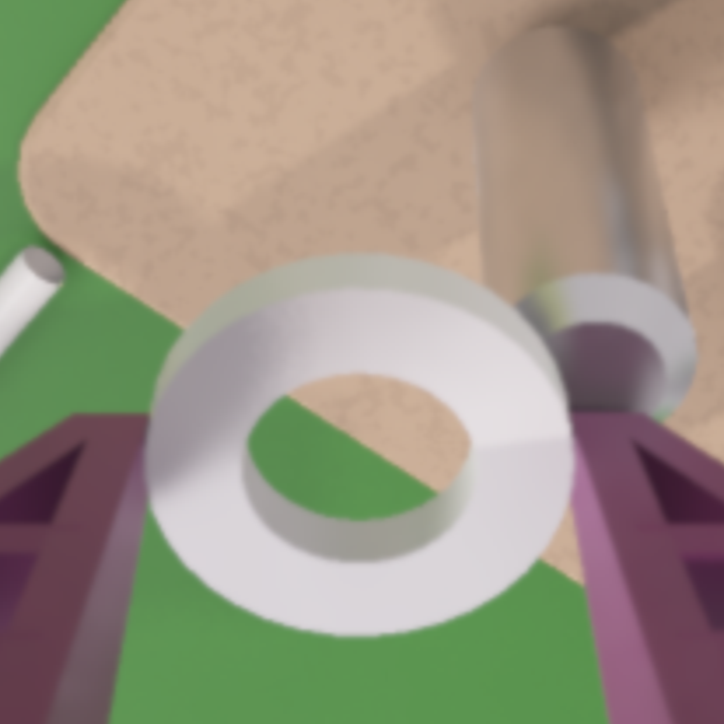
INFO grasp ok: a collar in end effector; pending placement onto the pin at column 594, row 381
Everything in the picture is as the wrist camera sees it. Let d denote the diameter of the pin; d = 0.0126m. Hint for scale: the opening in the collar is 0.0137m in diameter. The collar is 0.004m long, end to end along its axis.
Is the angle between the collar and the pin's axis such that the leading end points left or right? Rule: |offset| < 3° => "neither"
neither

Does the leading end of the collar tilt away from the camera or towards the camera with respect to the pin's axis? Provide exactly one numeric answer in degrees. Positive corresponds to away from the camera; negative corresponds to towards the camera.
0

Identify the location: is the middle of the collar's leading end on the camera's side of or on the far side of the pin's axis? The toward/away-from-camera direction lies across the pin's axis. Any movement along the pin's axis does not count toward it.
far side

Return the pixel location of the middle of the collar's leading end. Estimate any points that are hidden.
(359, 429)

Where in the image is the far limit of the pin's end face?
(595, 440)

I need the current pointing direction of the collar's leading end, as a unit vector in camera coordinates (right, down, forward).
[0.00, -0.51, 0.86]

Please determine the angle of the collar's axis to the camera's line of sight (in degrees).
36°

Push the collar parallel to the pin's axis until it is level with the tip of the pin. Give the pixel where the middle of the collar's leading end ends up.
(359, 412)

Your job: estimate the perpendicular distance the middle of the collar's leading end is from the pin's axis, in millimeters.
14 mm
